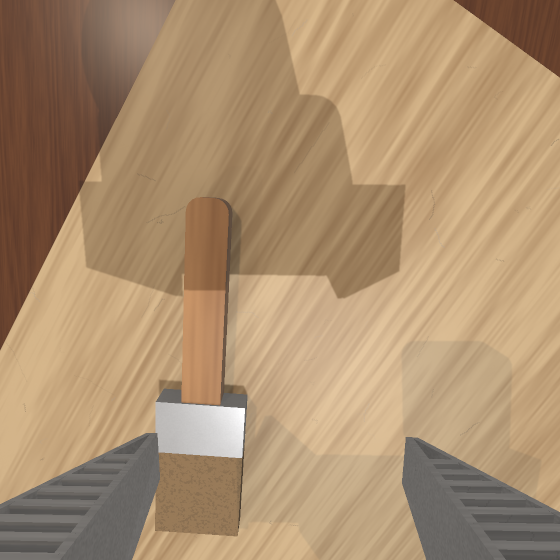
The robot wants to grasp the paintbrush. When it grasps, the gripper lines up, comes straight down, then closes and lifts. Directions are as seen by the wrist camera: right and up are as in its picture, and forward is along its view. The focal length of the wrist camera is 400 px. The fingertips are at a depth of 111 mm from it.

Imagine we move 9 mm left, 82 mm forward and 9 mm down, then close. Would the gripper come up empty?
Yes.
